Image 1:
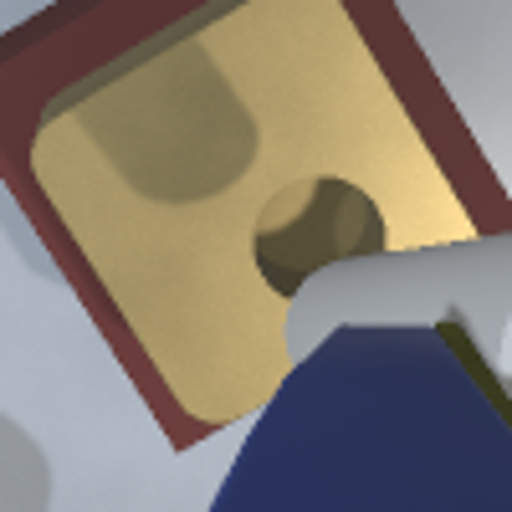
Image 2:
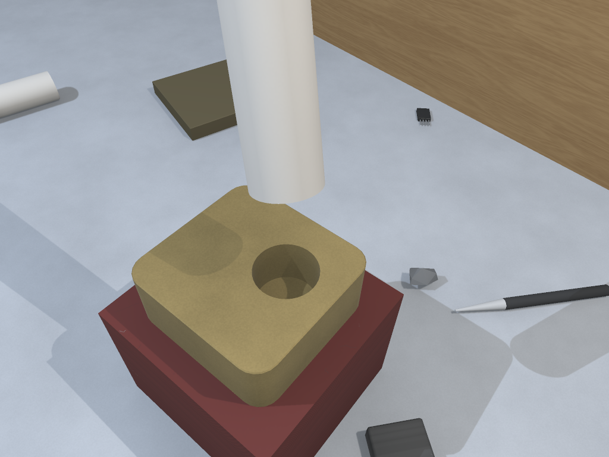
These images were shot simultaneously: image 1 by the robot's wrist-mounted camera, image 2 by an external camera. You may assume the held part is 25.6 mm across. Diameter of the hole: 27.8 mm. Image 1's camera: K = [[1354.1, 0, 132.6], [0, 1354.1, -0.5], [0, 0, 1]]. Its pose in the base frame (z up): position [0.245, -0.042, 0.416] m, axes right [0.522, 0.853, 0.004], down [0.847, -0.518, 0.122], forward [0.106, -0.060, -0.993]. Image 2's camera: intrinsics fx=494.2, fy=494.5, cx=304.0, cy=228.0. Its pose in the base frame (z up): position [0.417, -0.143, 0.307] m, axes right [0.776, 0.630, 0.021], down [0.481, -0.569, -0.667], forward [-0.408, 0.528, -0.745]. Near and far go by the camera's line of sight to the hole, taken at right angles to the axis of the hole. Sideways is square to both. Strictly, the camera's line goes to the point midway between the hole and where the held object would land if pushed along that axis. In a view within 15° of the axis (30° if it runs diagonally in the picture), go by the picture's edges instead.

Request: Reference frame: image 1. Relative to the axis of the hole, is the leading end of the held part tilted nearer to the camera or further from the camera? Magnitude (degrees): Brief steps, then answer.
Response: Leading end at [359, 334]
50 mm back along its center line: [420, 345]
If it were straight, that would be at [423, 470]
The difference has a component of 105.9 px nearer to the camera
At about 7.09 px/mm, that's 105.9 / 7.09 = 14.9 mm
Its tail end leans asin(14.9 / 50) = 17° that way, so its leading end points further from the camera
Answer: 17 degrees further
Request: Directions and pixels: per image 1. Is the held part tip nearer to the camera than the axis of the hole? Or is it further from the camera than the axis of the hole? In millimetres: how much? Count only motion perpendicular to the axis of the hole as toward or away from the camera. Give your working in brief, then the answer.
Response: Image 1: leading end at [359, 334], hole at [319, 241]
Image 2: leading end at [286, 186], hole at [286, 270]
Let g be the gap along the axis, d the offset away from image 1's camera, and s the offset to the right in image 1
s ≈ -0.6 mm
In image 1 it looks 16.8 mm out along the axis: 0.32 g + 0.95 d = 16.8
In image 2 it looks 27.9 mm out along the axis: 0.6 g - 0.59 d + 0.54 s = 27.9
Solving: g = 48.4 mm, d = 1.4 mm
Answer: 1.4 mm further
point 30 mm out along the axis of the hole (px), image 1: [342, 290]
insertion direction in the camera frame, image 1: [0.00, -0.12, 0.99]
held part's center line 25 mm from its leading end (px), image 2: [277, 112]
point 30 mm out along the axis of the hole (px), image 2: [285, 220]
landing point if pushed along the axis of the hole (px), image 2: [287, 273]
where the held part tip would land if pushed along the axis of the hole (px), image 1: [319, 248]
